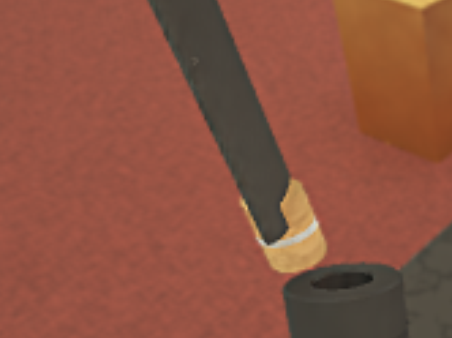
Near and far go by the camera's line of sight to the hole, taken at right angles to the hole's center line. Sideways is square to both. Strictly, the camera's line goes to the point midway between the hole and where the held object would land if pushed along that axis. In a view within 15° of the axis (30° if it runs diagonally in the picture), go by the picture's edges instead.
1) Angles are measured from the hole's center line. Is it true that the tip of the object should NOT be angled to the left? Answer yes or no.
no
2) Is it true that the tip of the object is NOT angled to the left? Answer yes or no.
yes
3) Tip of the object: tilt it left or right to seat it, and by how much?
Left by 12°
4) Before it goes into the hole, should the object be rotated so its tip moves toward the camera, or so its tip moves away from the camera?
It should be rotated so its tip moves toward the camera.
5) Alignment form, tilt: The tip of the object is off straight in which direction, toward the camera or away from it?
The tip is off straight by 16° away from the camera.
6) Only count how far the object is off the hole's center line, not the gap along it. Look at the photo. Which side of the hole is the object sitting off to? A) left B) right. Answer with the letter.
A
